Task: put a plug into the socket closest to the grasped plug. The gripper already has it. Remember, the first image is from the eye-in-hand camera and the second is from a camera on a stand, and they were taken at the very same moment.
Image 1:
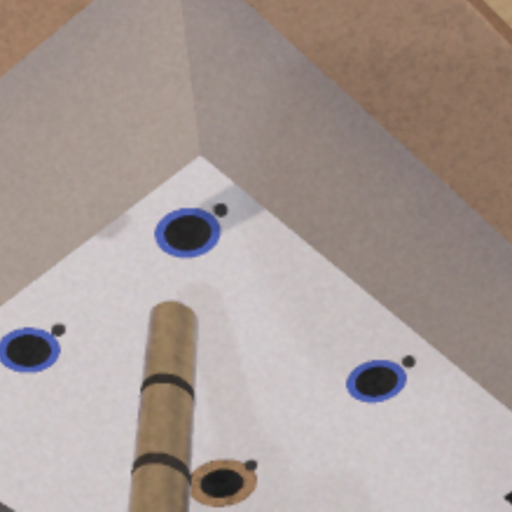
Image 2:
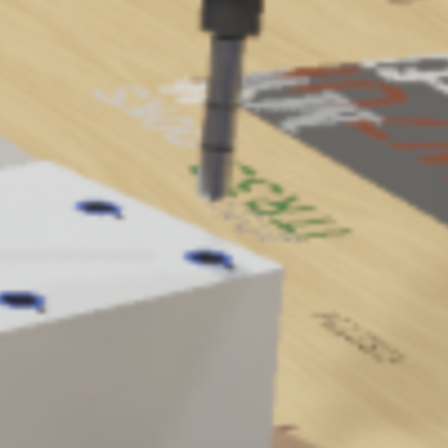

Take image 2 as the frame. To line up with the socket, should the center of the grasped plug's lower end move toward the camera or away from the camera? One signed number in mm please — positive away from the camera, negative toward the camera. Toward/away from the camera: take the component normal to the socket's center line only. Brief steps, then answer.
Image 2: tip at [212, 198], socket at [208, 258]
Image 1: tip at [174, 313], socket at [187, 233]
Let g be the gap along the axis, d the offset away from image 2's camera, and s the offset to the right in image 2
s ≈ 0.0 mm
In image 2 it looks 10.6 mm out along the axis: 0.94 g + 0.33 d = 10.6
In image 1 it looks -2.7 mm across the axis (right is positive): -1.0 d + 0.07 s = -2.7
Solving: g = 10.3 mm, d = 2.7 mm
Answer: -2.7
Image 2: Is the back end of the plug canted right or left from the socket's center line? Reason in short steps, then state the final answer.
Tip at [212, 198]
30 mm back along its center line: [229, 32]
If it were straight, that would be at [223, 37]
The difference has a component of 5.8 px right
At about 5.64 px/mm, that's 5.8 / 5.64 = 1.0 mm
Its back end leans asin(1.0 / 30) = 2° that way, so its tip points left
Answer: Right
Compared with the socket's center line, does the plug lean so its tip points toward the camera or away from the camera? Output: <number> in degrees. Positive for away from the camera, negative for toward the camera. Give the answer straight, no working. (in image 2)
-9
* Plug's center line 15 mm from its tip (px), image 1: [162, 456]
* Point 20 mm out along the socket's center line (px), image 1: [204, 401]
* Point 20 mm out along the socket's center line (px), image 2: [215, 151]
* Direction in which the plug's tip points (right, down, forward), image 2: [-0.10, 0.99, 0.09]
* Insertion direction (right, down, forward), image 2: [-0.05, 0.97, 0.25]
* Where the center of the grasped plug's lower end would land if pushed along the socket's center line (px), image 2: [208, 253]
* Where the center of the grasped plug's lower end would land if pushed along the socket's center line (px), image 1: [168, 233]
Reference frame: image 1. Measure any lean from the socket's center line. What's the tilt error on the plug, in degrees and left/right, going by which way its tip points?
9° right
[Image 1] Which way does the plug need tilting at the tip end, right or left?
Left
